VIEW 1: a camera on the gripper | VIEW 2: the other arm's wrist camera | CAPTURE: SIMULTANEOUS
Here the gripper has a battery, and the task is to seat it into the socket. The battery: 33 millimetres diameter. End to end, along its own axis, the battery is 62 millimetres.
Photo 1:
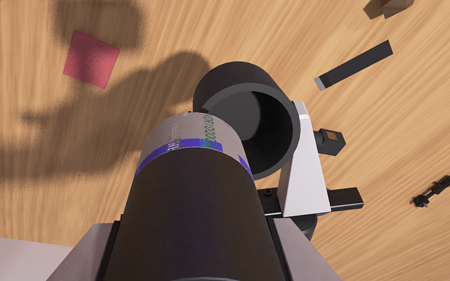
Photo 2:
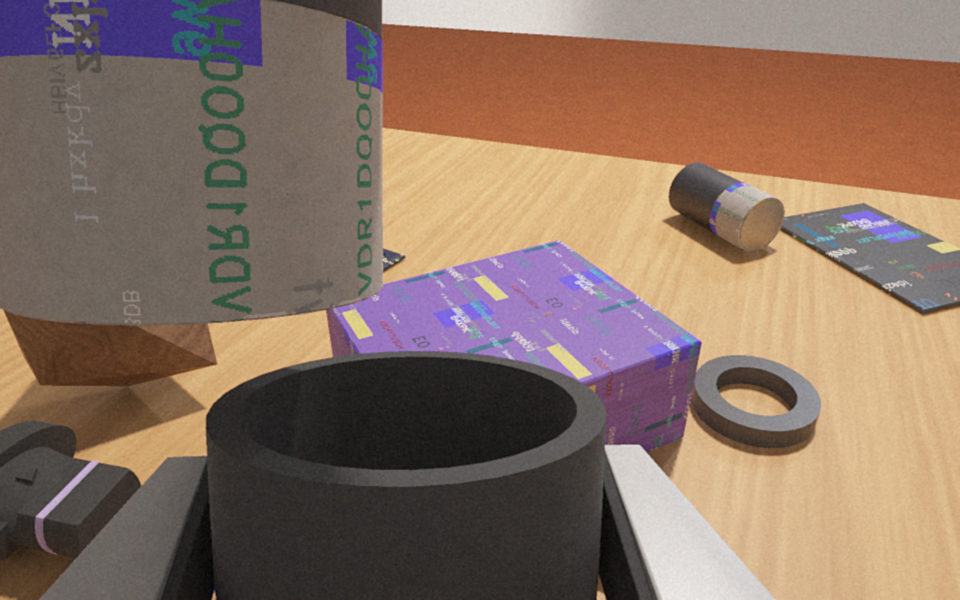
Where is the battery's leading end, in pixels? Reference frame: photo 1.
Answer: (193, 159)
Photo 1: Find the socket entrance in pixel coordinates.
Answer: (247, 136)
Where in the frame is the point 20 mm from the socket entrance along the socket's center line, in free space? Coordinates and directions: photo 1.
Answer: (256, 164)
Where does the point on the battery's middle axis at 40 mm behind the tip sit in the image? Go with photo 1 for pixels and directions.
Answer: (194, 252)
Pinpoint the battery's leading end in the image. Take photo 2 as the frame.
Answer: (206, 289)
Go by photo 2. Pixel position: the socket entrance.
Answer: (411, 400)
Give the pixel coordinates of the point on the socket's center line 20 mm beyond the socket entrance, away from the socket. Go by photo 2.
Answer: (411, 201)
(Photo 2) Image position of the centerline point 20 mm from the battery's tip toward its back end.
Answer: (196, 68)
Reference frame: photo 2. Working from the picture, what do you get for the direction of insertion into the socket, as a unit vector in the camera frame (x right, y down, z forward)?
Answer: [-0.02, 0.98, 0.18]
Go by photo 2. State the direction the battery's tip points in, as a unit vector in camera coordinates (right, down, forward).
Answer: [-0.02, 0.98, 0.18]
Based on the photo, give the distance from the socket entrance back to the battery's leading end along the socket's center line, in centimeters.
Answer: 1.15 cm
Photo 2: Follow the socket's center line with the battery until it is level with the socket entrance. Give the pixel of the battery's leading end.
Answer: (213, 405)
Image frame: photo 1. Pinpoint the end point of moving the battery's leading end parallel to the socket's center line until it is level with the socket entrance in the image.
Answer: (193, 143)
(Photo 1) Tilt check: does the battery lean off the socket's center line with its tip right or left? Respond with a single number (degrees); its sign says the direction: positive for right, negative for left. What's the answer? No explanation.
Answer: 0
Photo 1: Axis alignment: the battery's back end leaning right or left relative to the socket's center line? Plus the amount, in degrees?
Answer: 0 deg
